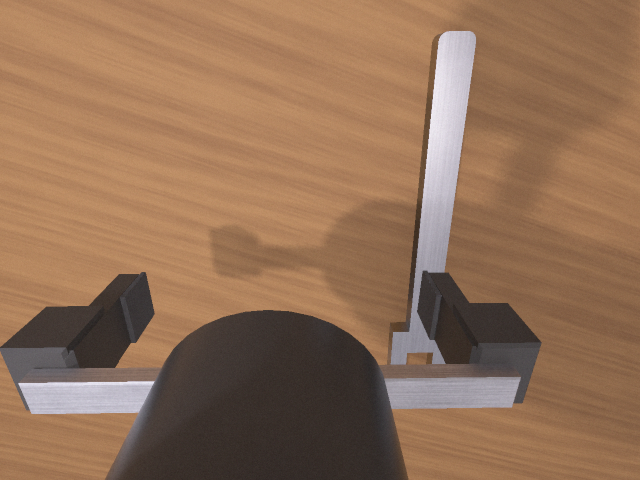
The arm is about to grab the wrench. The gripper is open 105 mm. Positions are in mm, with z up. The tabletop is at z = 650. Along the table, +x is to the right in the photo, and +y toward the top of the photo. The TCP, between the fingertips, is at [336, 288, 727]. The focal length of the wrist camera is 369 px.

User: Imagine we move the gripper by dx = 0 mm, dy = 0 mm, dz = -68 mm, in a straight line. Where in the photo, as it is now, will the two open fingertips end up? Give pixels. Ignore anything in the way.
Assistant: [199, 227] and [387, 226]

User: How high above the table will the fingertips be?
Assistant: 9 mm

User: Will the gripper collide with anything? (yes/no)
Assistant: no
